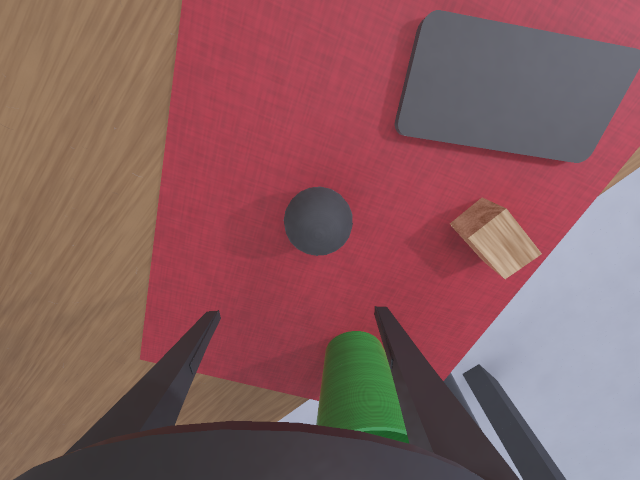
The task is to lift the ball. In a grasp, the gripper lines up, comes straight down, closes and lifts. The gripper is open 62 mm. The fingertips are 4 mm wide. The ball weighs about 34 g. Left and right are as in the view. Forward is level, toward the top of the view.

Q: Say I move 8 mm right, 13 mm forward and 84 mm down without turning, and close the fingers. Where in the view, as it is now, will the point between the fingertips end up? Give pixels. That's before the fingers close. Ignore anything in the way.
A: (316, 213)

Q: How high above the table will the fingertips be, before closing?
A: 27 mm

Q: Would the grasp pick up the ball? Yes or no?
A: Yes
